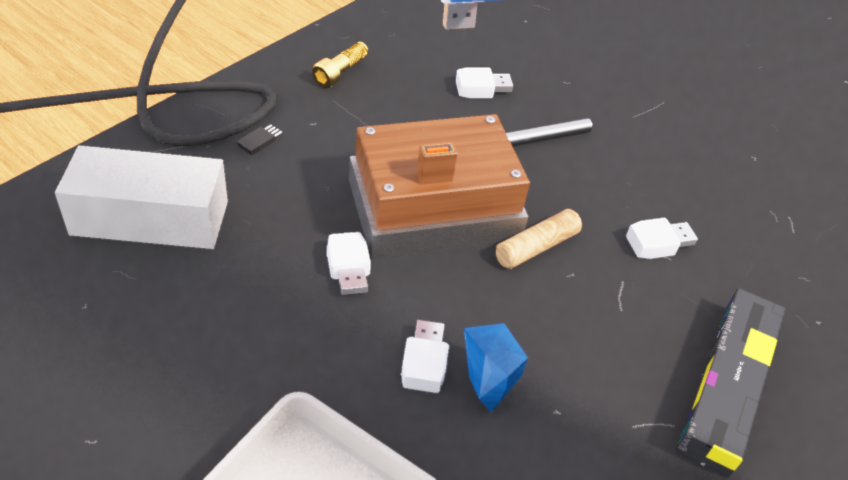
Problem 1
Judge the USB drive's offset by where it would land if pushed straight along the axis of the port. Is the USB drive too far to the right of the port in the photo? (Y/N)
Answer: Y

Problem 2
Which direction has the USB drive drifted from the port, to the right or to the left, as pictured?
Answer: It has drifted to the right.

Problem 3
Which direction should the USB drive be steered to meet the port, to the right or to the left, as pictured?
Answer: It should be steered to the left.

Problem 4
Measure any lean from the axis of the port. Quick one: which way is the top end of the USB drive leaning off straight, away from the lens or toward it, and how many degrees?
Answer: Away from the lens, 6°

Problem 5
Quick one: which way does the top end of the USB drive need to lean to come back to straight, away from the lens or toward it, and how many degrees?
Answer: Toward the lens, 6°

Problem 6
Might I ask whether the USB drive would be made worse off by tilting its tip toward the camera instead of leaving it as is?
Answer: Yes
